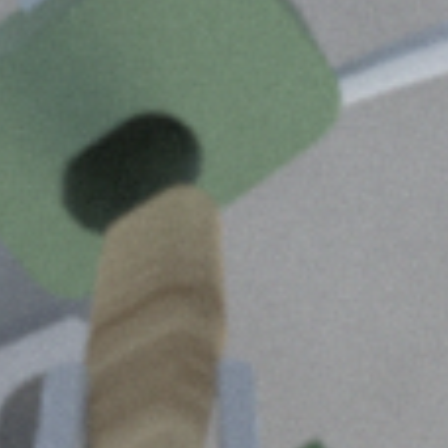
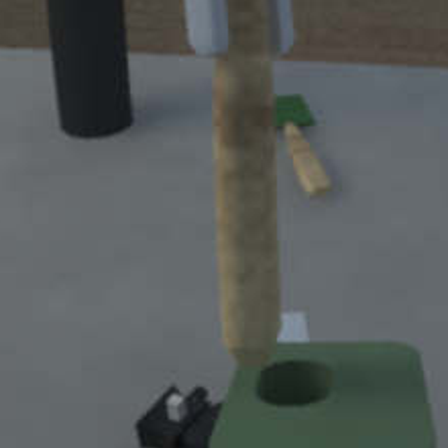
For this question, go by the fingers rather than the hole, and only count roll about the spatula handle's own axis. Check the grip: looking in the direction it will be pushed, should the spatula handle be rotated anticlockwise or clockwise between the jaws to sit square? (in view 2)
It should be rotated clockwise between the jaws.

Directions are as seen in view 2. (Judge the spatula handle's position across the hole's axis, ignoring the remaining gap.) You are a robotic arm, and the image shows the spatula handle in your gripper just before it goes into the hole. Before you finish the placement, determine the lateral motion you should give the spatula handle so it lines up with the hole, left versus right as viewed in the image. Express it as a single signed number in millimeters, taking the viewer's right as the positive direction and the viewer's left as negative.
+5.8 mm

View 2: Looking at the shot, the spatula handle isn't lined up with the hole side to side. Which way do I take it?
Right

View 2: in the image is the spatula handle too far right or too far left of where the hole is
too far left

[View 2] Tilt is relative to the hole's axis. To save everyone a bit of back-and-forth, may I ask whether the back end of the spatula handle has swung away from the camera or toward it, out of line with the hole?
Away

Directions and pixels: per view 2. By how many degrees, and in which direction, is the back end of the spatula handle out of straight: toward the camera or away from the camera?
2°, away from the camera

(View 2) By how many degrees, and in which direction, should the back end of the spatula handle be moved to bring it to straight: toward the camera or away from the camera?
2°, toward the camera
